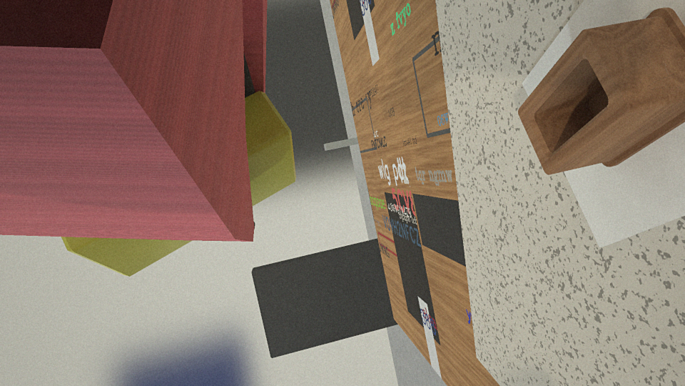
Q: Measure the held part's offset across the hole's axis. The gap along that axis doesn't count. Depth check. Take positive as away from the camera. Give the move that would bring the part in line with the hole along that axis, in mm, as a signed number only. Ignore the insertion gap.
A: +3

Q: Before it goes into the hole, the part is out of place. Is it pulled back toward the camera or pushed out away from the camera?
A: Pulled back

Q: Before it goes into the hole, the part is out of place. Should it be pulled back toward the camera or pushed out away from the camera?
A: Pushed out

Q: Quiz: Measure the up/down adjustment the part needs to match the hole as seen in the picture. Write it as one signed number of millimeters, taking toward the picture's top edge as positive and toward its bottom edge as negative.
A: -8 mm

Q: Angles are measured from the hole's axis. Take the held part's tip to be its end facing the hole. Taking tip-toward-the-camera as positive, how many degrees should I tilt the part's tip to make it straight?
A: 9 degrees

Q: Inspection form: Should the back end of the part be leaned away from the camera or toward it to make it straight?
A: The back end should be leaned 9° away from the camera.

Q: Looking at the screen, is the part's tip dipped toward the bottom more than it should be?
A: No

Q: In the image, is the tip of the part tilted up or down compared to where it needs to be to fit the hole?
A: up

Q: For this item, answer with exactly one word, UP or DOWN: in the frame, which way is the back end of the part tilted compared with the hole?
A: DOWN
